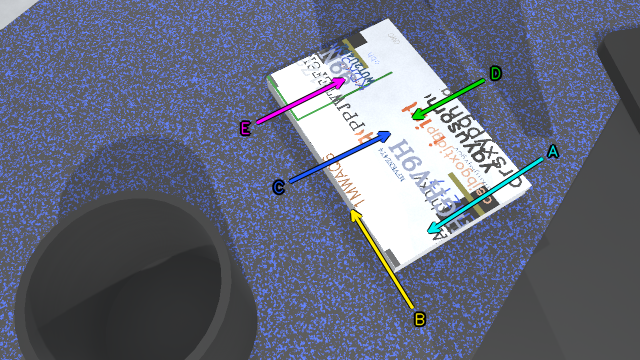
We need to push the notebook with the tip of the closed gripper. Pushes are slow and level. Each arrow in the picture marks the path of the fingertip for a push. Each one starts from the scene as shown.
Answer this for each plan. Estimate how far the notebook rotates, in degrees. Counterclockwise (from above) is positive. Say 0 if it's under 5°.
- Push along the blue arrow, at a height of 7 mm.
0
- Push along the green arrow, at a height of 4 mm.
0
